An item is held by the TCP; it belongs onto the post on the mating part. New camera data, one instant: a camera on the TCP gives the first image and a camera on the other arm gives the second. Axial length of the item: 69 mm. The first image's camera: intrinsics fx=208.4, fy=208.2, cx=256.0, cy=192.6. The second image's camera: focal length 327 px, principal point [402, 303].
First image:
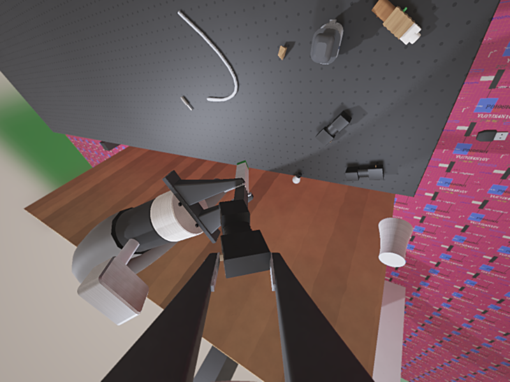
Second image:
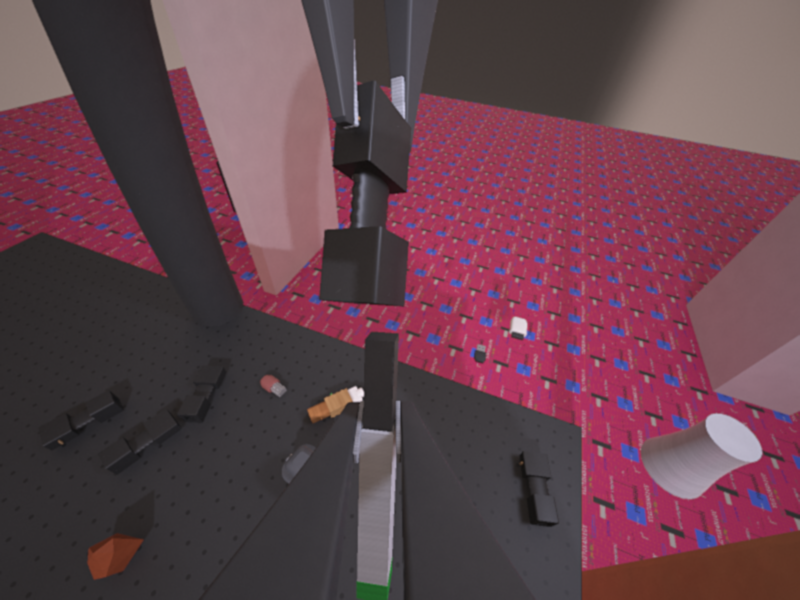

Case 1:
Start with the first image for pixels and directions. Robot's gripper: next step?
Tilt the item's back end 12° left and 6° away from the camera, pivoting on its leading end. Turn it 19° counterclockwise, as seen from its back end. Shift the item 7.5 mm right and 3.3 mm away from the camera. Then guide it straight on.

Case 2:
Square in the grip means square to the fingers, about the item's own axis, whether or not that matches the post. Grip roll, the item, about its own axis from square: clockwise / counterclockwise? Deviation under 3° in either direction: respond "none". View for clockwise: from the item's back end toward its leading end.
none

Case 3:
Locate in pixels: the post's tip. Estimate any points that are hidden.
[240, 207]

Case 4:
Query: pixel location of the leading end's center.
[232, 211]

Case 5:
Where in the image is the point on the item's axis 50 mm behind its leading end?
[242, 245]

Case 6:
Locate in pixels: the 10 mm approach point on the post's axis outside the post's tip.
[240, 213]

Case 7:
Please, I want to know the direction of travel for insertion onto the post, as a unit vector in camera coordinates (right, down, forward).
[-0.04, -0.47, 0.88]

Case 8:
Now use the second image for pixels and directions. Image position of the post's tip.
[382, 336]

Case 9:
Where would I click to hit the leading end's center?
[363, 303]

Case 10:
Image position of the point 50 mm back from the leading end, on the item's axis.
[373, 164]

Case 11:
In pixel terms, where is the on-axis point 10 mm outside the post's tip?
[383, 310]

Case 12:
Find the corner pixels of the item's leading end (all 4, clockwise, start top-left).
[316, 300], [374, 303], [406, 307], [354, 303]

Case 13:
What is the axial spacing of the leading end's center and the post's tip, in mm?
13.1 mm

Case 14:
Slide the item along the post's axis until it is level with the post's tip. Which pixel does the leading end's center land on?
[362, 339]

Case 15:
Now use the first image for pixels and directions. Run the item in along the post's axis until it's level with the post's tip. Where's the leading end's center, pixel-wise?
[233, 204]
